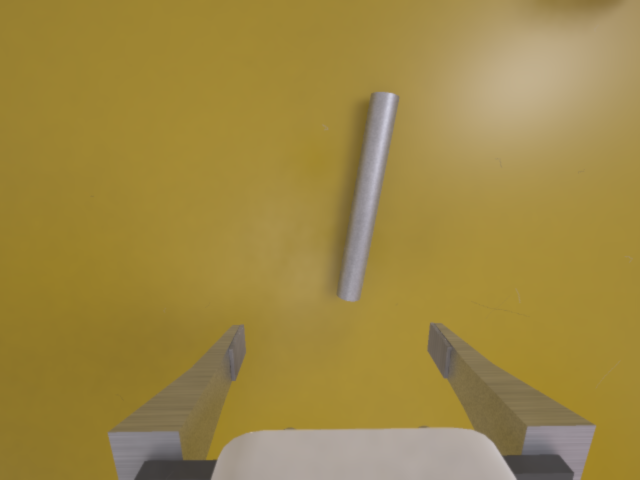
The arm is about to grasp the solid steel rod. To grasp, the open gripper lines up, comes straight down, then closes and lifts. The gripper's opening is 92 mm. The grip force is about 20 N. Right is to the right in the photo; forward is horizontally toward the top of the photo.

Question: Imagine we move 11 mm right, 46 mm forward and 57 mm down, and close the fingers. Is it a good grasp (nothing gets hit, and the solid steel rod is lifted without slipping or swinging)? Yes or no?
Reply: Yes
